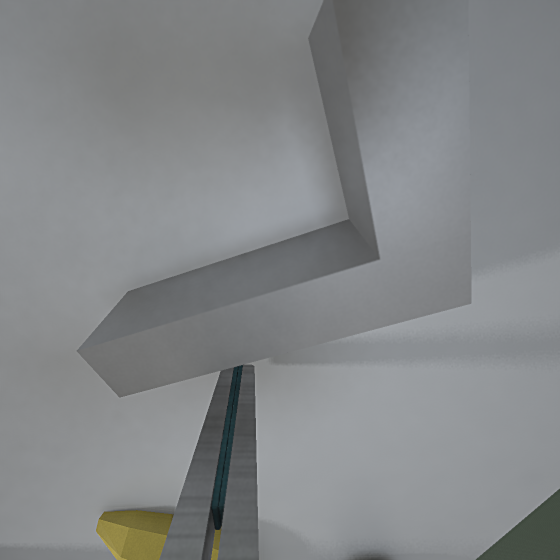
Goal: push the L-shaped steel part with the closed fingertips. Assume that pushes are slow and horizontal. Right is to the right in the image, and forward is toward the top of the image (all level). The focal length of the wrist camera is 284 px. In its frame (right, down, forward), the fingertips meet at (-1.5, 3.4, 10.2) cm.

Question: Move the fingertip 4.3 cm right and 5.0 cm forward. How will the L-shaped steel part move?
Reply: It slides, and turns counterclockwise by about 10° (seen from above).
